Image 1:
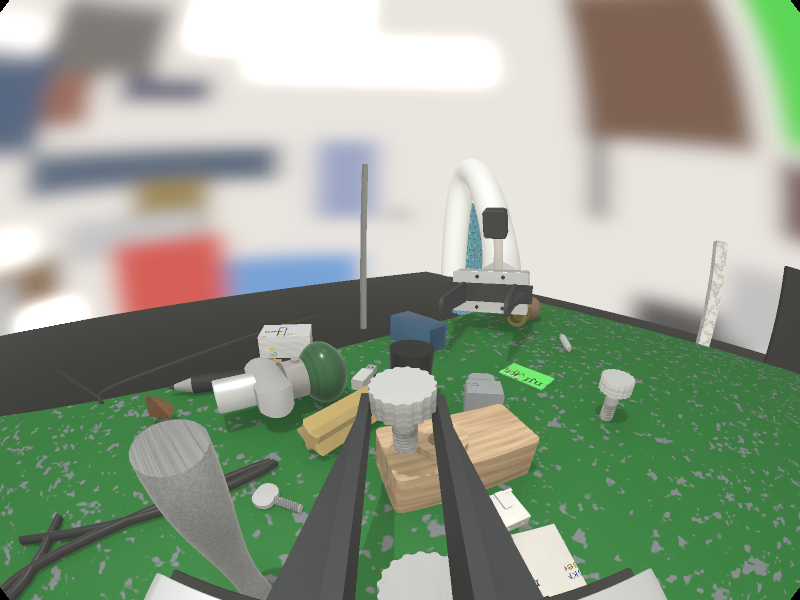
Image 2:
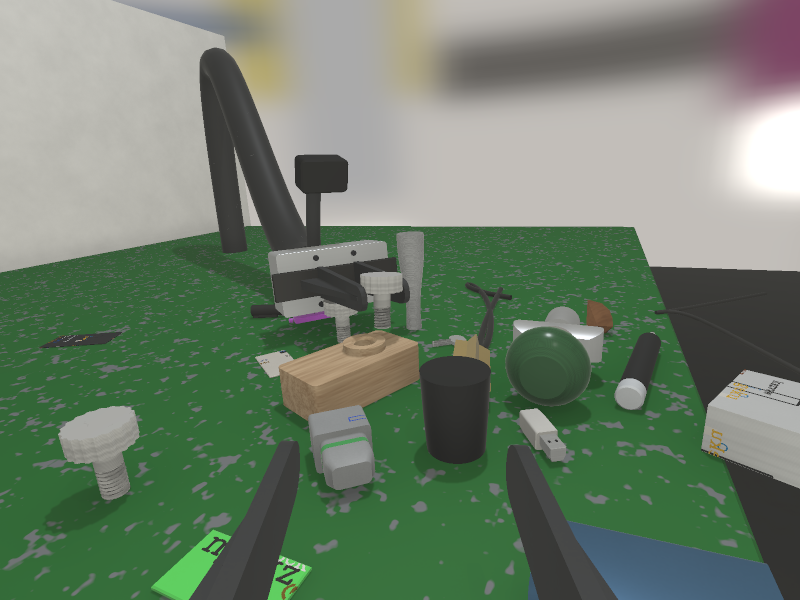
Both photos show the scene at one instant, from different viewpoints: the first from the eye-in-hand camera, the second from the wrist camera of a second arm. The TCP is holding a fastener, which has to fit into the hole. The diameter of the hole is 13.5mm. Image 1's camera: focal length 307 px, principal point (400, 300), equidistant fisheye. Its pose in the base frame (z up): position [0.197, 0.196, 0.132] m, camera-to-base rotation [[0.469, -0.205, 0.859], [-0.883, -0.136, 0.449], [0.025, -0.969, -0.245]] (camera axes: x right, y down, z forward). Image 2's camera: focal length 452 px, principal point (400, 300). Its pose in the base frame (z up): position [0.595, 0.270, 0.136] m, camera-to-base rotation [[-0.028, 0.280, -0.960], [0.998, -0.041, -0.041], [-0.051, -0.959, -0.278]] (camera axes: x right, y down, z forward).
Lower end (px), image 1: (405, 446)
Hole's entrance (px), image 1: (441, 436)
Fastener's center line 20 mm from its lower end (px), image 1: (404, 415)
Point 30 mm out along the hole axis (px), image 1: (446, 387)
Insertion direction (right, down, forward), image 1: [-0.03, 0.97, 0.24]
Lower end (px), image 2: (382, 327)
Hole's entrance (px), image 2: (364, 341)
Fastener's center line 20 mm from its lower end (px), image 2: (381, 298)
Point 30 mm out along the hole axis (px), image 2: (360, 297)
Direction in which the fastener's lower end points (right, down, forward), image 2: [0.01, 0.98, 0.18]
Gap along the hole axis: 2.8 mm
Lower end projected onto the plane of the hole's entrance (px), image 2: (382, 330)
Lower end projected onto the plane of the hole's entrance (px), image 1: (405, 450)

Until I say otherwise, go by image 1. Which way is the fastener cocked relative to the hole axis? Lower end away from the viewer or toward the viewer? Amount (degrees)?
Away, 5 degrees

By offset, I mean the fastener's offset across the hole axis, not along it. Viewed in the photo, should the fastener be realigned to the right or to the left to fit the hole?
Right

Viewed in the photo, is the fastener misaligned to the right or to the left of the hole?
Left

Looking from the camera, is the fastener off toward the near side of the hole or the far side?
Near side

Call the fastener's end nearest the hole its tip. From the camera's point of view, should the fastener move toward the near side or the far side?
Toward the far side.

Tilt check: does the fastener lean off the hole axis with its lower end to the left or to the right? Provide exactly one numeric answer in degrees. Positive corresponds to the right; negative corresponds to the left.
4

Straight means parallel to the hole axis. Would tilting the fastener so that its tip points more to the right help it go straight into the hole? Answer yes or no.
no
